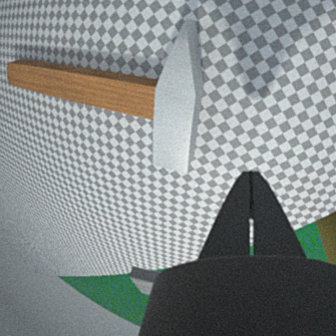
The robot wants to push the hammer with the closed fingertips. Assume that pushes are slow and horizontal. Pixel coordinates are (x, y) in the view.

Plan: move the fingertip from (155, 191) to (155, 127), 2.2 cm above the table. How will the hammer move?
It slides along with almost no turn.
